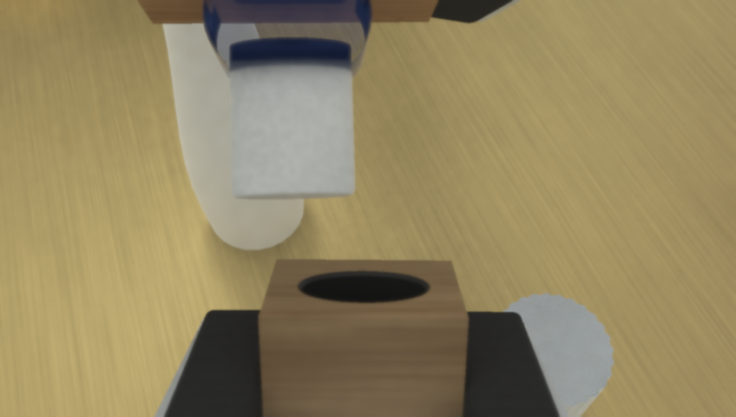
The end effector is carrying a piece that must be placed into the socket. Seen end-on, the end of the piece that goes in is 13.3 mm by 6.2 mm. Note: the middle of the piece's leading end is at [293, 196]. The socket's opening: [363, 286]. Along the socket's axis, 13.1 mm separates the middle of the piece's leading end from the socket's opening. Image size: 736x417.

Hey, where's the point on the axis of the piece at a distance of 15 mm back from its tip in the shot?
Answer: [290, 60]
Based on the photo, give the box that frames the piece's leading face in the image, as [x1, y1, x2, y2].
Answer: [235, 192, 351, 199]
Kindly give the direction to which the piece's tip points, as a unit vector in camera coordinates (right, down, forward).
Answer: [0.03, 1.00, -0.09]
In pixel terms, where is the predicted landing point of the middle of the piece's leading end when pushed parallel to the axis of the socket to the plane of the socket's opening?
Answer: [296, 305]
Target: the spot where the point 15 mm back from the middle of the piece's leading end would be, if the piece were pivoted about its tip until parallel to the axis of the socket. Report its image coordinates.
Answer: [290, 55]
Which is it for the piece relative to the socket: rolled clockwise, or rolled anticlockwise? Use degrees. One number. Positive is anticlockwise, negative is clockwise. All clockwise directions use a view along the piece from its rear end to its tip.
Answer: 4
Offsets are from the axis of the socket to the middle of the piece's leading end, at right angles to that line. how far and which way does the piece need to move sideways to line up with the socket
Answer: 7.9 mm right
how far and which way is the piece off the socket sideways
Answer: 7.9 mm left
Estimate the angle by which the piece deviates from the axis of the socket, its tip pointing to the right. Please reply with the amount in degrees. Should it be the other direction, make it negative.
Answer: 1
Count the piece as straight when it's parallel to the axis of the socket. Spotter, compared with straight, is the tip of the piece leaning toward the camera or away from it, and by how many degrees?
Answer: Toward the camera, 24°
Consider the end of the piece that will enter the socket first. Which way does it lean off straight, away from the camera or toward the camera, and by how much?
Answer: Toward the camera, 24°
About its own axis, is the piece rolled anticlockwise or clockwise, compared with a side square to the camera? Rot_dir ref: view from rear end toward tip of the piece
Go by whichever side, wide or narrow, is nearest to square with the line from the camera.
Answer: clockwise
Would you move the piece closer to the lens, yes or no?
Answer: No
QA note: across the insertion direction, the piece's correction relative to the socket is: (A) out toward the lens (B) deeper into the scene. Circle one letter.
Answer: B
